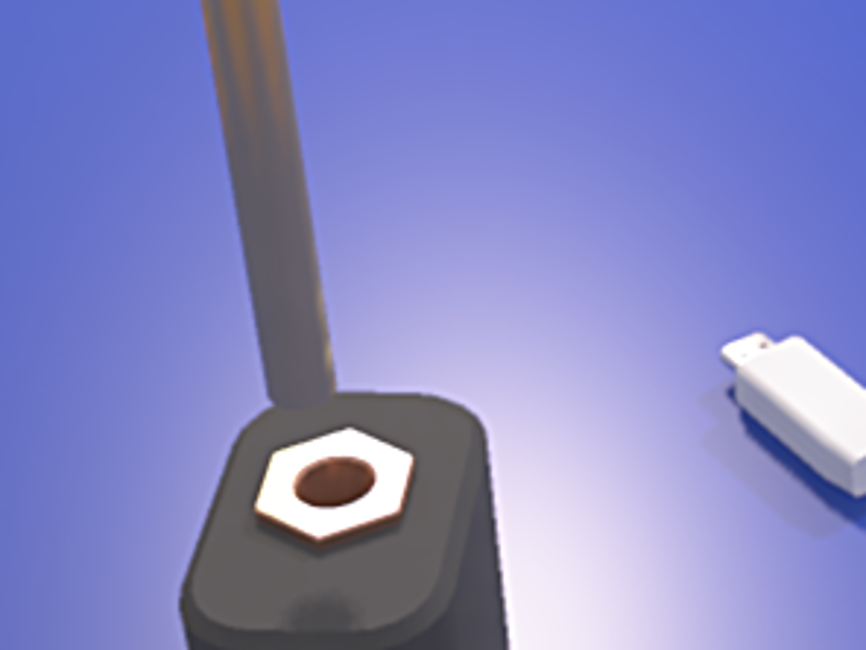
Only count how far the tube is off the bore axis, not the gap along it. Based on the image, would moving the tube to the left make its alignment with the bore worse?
Yes

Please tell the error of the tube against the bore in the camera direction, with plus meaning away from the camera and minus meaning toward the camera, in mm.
-1.6 mm

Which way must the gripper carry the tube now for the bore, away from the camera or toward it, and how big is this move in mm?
Away from the camera, 1.6 mm.

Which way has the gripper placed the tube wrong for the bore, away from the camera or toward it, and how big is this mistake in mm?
Toward the camera, 1.6 mm.
